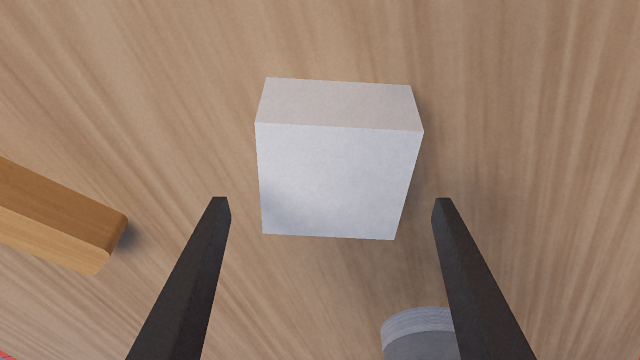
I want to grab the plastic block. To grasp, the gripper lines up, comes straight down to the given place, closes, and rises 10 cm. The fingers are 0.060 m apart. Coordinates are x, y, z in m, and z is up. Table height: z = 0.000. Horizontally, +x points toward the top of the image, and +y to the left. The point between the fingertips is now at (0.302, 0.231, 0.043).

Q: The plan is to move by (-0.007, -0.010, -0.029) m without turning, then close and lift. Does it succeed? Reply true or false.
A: false

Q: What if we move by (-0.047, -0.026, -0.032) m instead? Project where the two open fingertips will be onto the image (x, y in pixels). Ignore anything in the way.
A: (318, 228) and (457, 229)

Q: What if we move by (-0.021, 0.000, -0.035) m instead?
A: (254, 181) and (405, 181)

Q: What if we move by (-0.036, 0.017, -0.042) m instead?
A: (222, 194) and (360, 195)

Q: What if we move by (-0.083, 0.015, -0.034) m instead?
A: (237, 272) and (357, 273)

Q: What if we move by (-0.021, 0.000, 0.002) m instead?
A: (238, 255) and (421, 257)

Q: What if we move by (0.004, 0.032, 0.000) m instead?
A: (116, 195) and (322, 196)

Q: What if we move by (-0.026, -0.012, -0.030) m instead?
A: (284, 198) and (437, 199)
